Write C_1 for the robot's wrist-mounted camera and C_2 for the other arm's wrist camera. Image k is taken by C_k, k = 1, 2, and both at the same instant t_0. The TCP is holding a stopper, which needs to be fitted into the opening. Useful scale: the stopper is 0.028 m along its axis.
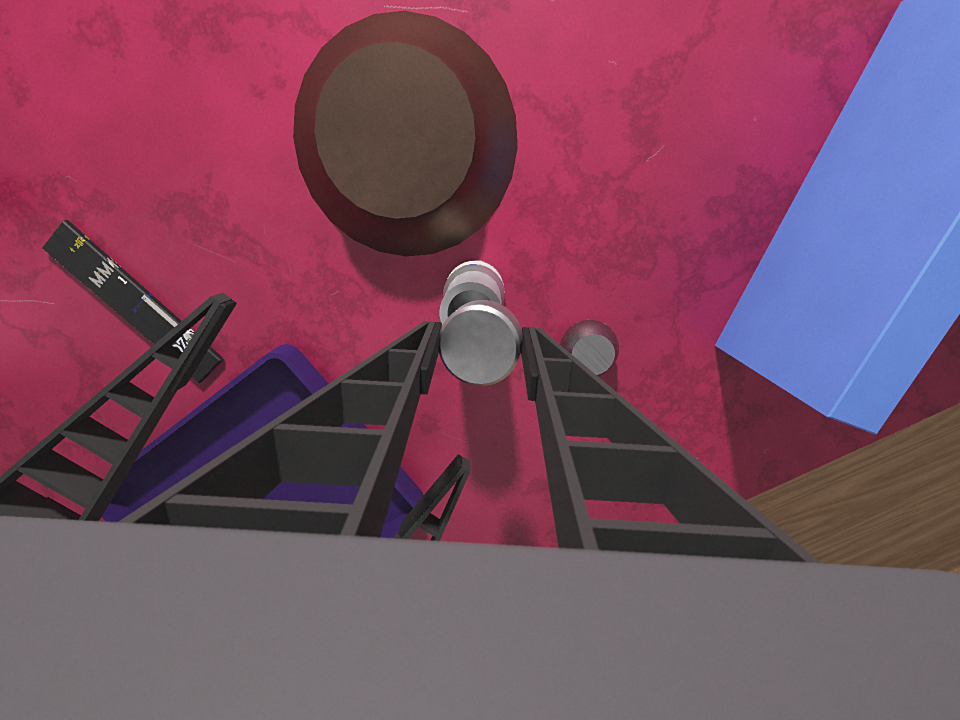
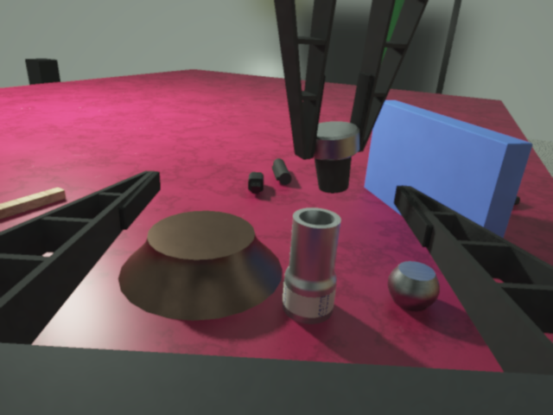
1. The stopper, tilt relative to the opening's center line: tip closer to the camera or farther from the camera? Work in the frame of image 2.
farther
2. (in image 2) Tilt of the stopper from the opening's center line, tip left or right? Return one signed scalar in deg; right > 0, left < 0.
7
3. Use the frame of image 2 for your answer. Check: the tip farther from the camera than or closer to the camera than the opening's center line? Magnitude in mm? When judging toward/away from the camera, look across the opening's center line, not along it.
farther, 5.1 mm
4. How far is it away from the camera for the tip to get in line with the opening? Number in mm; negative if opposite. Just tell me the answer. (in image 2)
-5.1
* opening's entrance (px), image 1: [471, 313]
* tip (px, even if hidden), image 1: [493, 325]
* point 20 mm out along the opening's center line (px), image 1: [468, 327]
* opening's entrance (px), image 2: [316, 217]
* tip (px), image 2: [333, 186]
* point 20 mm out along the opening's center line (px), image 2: [321, 177]
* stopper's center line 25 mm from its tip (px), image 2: [332, 135]
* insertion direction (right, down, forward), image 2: [-0.05, 0.92, 0.40]
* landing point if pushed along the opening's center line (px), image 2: [330, 214]
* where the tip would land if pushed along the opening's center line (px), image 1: [493, 315]
